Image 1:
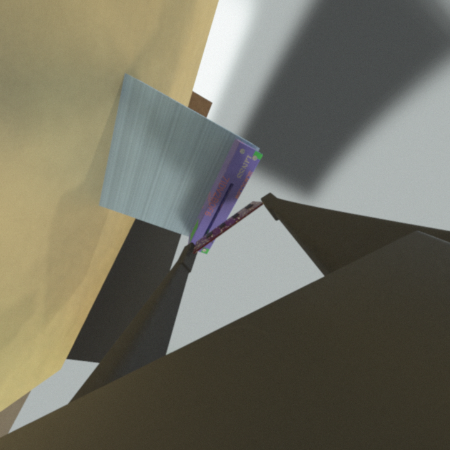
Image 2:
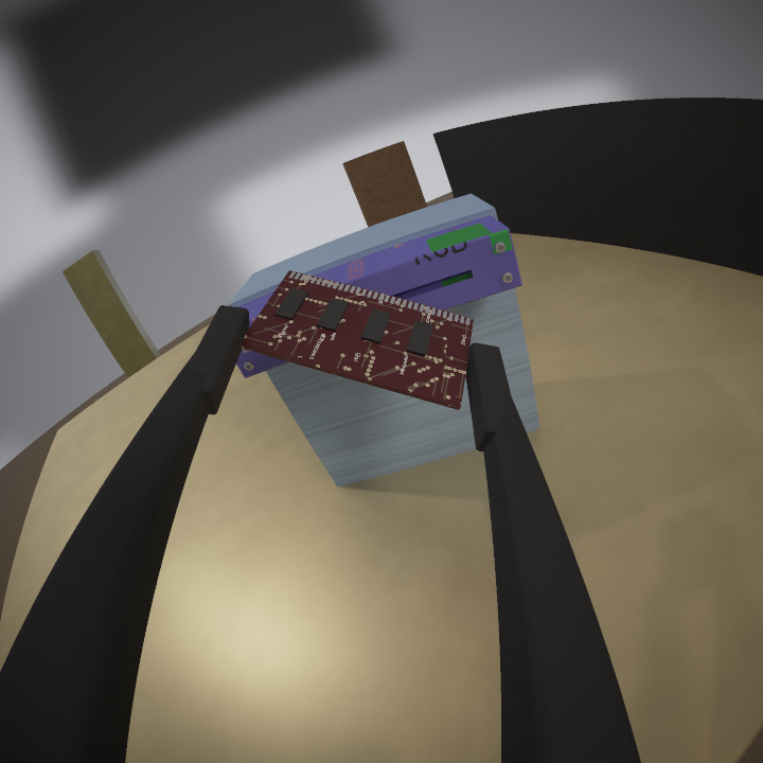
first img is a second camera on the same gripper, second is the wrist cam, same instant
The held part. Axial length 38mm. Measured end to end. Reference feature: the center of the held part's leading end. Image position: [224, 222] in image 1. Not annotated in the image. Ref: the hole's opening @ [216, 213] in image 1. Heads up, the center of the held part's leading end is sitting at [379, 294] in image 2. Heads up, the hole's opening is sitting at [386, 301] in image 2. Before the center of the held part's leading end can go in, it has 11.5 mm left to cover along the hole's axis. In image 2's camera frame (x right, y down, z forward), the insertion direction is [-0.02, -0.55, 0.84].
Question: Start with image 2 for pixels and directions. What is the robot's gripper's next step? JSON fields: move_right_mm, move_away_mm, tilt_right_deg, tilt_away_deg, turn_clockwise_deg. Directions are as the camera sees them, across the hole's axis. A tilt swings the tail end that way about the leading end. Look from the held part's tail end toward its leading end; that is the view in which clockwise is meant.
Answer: {"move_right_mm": 2.2, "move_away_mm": 7.7, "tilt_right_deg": 16, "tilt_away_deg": -16, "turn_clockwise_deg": -30}
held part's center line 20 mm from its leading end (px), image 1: [226, 224]
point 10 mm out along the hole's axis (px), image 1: [217, 218]
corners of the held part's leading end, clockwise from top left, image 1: [197, 240], [251, 201], [252, 203], [198, 242]
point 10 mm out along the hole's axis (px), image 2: [386, 312]
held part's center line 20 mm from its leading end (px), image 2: [363, 333]
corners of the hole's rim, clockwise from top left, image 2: [302, 327], [471, 269], [473, 277], [305, 334]
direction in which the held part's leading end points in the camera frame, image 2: [0.24, -0.74, 0.62]
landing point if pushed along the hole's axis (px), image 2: [378, 282]
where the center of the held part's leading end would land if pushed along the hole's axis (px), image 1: [223, 216]

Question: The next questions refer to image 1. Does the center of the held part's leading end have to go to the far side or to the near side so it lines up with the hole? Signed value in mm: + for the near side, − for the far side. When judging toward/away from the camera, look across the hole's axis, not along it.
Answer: 4

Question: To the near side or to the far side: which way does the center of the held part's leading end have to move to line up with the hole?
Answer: near side
